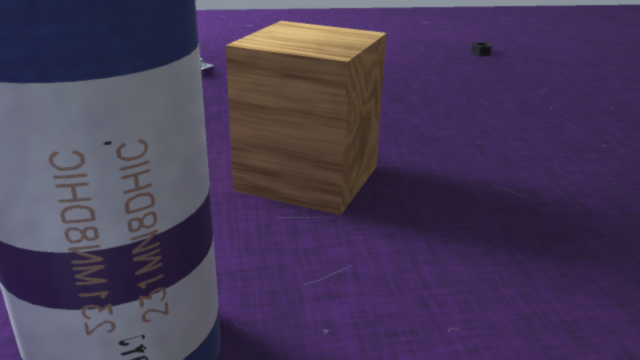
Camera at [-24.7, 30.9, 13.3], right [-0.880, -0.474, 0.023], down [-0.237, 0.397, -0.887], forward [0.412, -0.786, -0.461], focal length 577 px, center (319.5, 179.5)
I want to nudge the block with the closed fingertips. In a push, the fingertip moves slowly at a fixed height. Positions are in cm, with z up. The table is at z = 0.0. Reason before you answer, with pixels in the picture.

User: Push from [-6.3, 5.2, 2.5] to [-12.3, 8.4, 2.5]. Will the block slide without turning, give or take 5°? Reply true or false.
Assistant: Center of mass: [309, 112]
Path: [245, 92] to [309, 132]
The line of the push goes through the center of mass.
The fingertip meets that side 35° from head-on, so it slides along it, and the force ends up left of the center of mass.
That turns it clockwise.
Answer: false
